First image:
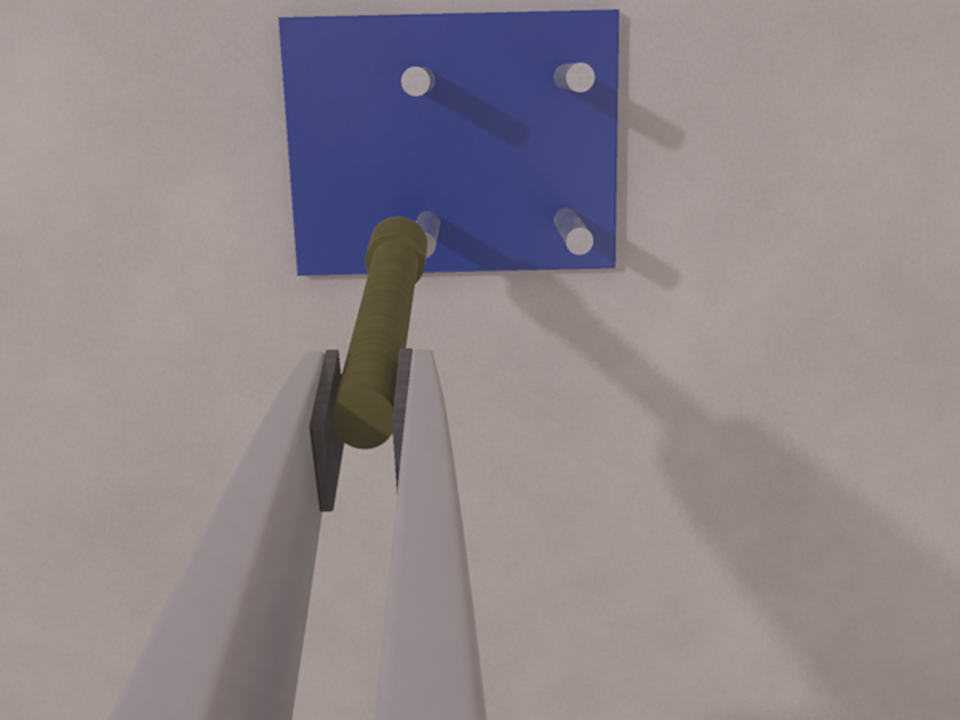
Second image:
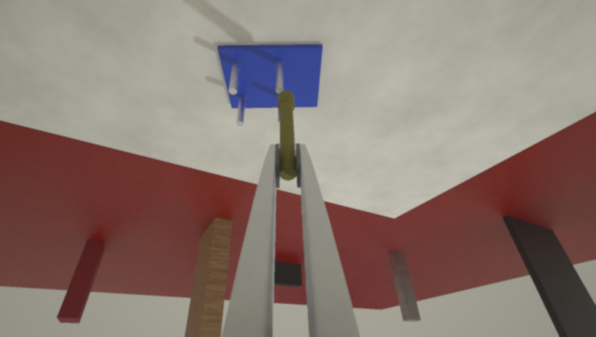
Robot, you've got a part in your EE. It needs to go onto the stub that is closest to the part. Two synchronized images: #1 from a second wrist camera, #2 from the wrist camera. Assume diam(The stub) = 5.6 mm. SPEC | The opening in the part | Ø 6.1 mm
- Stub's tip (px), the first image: [421, 245]
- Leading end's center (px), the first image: [399, 243]
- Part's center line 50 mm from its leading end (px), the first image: [378, 346]
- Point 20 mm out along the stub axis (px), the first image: [417, 262]
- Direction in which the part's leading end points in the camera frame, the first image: [-0.01, -0.43, 0.90]
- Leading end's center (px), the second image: [286, 97]
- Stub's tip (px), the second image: [279, 90]
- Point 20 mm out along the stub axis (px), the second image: [279, 110]
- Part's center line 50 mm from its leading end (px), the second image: [287, 144]
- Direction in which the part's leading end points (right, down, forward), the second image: [-0.05, -0.72, 0.70]
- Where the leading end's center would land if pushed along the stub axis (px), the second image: [285, 92]
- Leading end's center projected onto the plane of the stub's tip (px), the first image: [400, 239]

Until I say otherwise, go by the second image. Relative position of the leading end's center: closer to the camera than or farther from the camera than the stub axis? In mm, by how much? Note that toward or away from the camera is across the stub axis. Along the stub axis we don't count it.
Farther, 1 mm

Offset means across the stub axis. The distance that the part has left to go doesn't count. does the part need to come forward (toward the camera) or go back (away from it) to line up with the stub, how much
forward, 1 mm

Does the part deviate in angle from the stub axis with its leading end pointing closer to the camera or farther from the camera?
Farther
